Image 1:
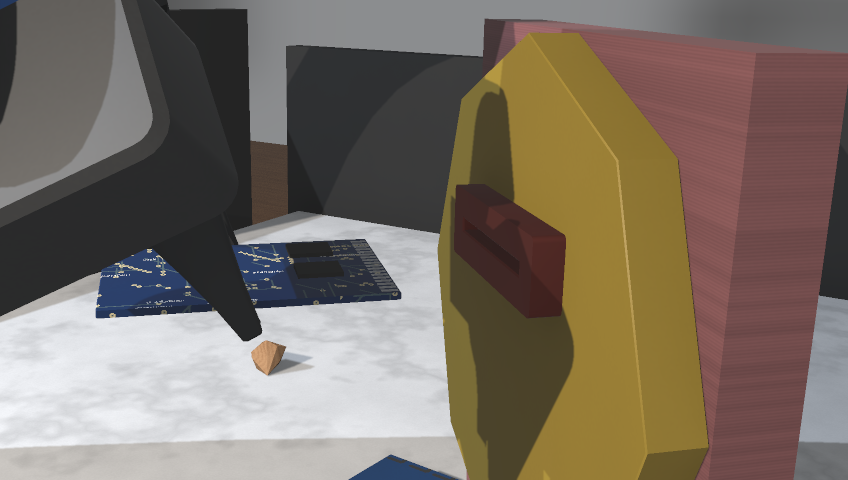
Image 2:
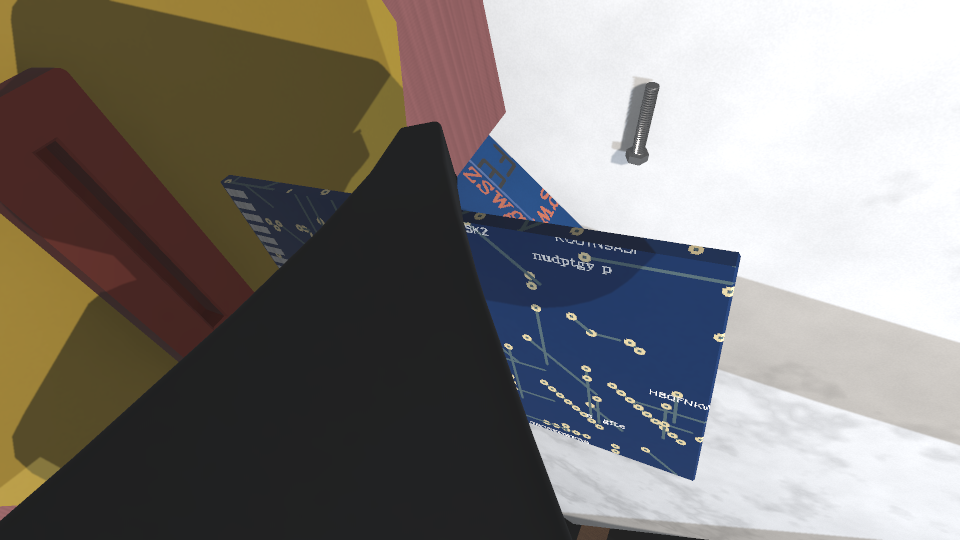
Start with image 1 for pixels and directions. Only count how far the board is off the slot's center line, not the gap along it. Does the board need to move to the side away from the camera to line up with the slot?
No
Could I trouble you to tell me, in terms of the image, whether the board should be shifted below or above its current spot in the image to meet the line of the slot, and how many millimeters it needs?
Above, 3.8 mm
